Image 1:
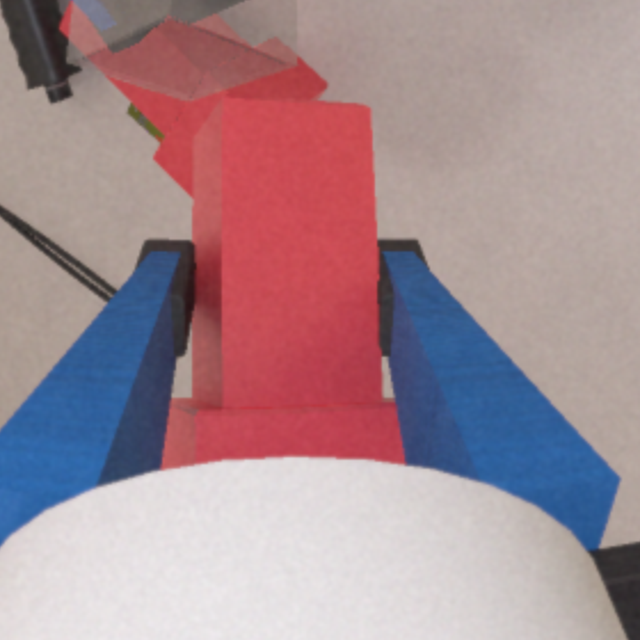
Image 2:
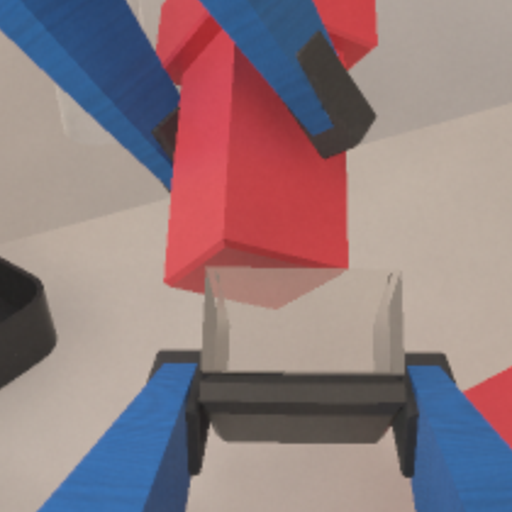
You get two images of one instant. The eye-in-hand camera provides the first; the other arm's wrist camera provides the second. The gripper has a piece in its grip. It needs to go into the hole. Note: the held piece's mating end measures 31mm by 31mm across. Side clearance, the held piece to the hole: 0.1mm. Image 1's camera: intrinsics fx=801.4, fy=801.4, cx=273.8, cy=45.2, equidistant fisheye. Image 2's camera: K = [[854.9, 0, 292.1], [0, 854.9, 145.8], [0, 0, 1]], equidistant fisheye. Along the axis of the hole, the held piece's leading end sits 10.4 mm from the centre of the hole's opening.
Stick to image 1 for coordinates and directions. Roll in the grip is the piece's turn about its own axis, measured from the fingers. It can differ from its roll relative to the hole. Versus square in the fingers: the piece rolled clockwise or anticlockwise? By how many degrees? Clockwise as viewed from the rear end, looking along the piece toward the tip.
clockwise, 16°
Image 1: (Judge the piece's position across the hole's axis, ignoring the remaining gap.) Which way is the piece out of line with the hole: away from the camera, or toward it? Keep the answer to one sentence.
It is out of line away from the camera.
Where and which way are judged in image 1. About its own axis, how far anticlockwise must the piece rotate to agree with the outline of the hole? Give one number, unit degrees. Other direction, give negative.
-31
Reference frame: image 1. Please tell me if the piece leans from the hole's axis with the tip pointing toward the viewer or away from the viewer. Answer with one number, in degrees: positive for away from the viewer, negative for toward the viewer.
-1
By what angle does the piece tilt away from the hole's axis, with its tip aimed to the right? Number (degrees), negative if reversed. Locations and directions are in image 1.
-1
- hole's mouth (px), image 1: [180, 64]
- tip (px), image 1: [277, 119]
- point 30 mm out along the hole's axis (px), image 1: [175, 201]
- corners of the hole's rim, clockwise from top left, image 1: [80, 63], [171, 21], [283, 65], [187, 98]
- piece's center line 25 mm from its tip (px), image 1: [278, 233]
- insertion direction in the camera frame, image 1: [0.00, -0.92, 0.39]
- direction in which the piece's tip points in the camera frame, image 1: [-0.01, -0.93, 0.38]
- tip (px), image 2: [253, 281]
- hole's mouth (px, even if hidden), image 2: [302, 299]
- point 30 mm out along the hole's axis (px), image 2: [303, 167]
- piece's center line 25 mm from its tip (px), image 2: [256, 183]
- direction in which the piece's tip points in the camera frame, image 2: [-0.01, 0.87, -0.50]
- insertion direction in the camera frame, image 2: [-0.01, 0.88, -0.48]
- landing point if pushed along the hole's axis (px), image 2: [251, 325]
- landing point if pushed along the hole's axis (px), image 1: [276, 74]
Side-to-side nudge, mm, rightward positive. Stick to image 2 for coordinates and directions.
10.6 mm
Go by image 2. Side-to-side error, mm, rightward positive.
-10.6 mm
